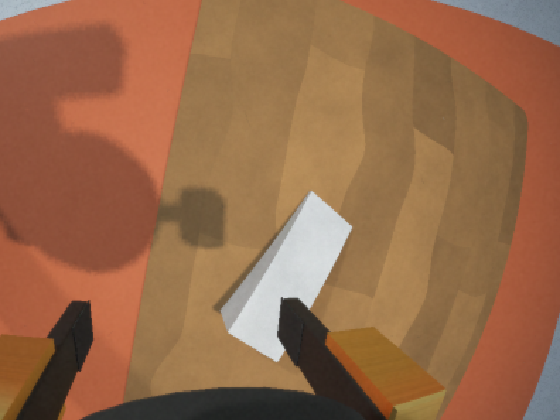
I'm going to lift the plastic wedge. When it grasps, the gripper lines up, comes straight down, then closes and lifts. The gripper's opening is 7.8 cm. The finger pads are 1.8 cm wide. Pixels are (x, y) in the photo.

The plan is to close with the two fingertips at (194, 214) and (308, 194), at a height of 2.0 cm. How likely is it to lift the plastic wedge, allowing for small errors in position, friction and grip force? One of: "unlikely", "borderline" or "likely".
unlikely
